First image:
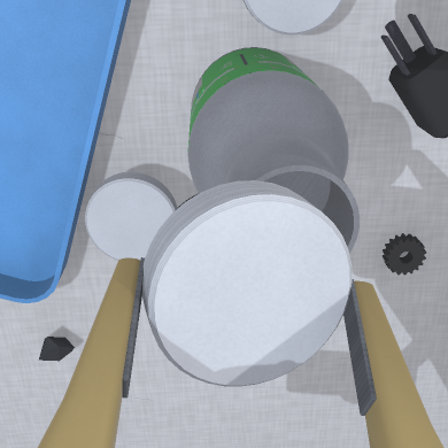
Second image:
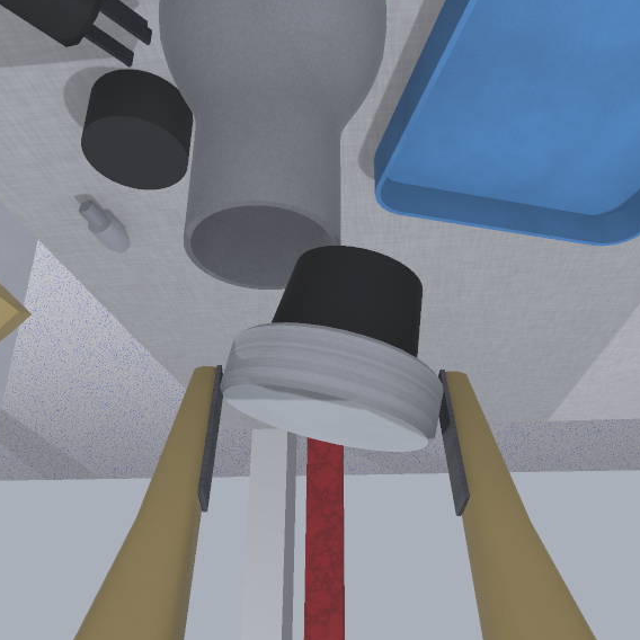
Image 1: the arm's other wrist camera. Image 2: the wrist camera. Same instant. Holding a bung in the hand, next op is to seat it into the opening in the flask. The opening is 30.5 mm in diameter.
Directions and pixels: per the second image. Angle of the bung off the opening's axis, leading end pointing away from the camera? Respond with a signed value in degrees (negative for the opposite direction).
-5
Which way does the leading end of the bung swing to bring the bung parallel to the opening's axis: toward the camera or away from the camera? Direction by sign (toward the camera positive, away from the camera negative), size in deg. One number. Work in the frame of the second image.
-5
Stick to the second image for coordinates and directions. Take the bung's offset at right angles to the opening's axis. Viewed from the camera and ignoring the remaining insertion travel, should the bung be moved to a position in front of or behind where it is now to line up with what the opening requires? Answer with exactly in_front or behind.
behind
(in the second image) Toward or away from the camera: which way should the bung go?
Away from the camera
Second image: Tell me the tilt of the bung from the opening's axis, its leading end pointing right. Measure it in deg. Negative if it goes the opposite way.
13
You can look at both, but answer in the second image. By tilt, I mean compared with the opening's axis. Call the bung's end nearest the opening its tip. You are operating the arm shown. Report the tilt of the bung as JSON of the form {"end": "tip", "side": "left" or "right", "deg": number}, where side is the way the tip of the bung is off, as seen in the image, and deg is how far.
{"end": "tip", "side": "right", "deg": 13}
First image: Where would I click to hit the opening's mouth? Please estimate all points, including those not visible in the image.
[294, 228]
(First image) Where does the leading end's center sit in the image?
[216, 242]
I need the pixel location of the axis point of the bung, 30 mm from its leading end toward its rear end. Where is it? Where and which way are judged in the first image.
[255, 298]
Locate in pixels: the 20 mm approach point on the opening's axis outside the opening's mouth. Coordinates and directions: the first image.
[307, 264]
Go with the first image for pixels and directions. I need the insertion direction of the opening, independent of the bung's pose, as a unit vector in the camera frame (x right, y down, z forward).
[-0.05, -0.48, 0.88]
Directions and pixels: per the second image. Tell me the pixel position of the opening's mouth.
[262, 250]
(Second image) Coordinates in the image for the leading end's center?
[358, 280]
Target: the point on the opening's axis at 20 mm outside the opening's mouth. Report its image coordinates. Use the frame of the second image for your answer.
[258, 335]
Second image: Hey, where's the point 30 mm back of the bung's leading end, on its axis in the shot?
[324, 419]
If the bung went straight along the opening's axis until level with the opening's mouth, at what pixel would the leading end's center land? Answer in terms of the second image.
[357, 246]
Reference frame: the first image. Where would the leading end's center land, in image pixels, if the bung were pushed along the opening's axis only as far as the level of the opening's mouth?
[215, 228]
